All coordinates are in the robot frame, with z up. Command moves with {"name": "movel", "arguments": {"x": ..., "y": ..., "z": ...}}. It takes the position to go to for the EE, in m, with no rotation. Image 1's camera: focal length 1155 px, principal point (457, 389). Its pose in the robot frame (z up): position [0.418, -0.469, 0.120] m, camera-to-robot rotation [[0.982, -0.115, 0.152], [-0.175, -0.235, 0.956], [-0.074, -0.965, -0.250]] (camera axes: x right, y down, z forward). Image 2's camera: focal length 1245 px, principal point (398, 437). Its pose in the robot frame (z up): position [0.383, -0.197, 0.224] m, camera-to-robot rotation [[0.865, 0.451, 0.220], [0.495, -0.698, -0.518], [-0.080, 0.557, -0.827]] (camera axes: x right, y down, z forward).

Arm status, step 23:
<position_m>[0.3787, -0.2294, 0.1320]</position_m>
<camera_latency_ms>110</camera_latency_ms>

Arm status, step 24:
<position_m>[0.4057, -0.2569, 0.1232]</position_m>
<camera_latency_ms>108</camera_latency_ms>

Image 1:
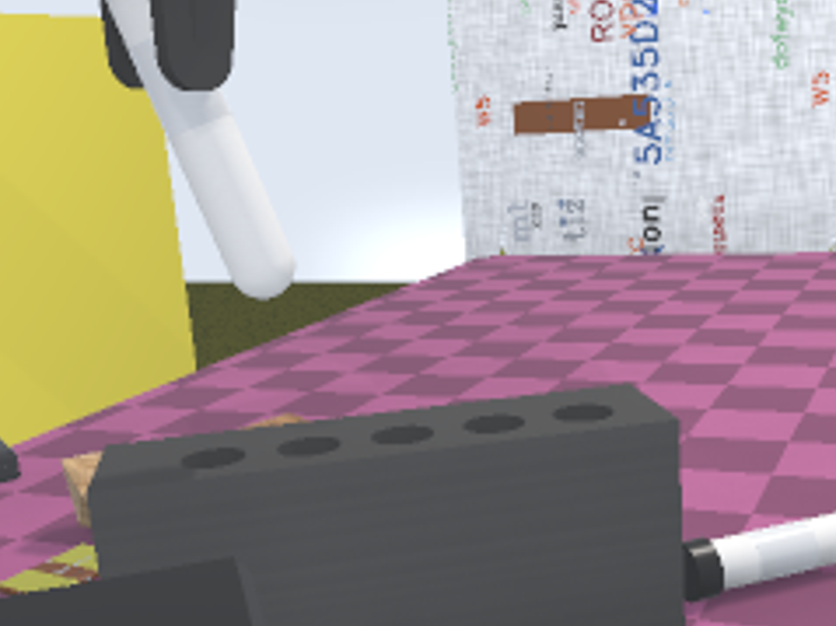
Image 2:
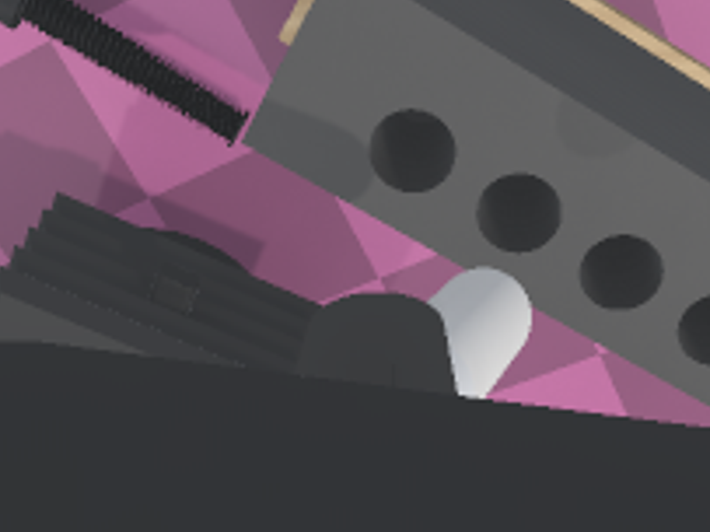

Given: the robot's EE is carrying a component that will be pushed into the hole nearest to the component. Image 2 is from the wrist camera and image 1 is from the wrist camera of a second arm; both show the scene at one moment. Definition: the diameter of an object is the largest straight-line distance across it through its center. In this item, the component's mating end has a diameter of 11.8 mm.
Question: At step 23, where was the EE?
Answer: [0.3787, -0.2294, 0.1320]

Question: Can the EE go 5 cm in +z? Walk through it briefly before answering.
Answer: Now at [0.4057, -0.2569, 0.1232]
Move by [0.0000, 0.0000, 0.0500]
x: 0.4057 + 0.0000 = 0.4057
y: -0.2569 + 0.0000 = -0.2569
z: 0.1232 + 0.0500 = 0.1732
=> {"name": "movel", "arguments": {"x": 0.4057, "y": -0.2569, "z": 0.1732}}
